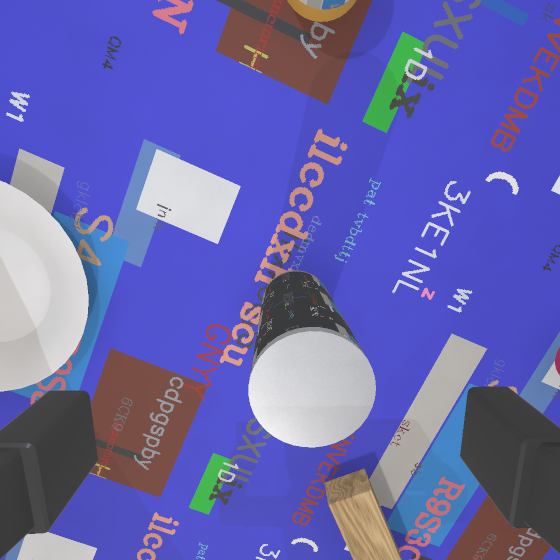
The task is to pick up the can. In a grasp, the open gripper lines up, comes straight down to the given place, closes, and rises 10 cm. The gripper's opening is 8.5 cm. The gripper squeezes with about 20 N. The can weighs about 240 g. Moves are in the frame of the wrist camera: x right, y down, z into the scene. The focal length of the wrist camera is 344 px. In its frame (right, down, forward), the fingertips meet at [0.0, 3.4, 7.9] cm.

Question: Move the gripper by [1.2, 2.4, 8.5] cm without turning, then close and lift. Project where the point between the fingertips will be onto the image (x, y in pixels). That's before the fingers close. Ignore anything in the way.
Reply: [305, 399]

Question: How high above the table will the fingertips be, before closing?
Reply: 11.5 cm

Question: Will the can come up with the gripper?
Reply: Yes
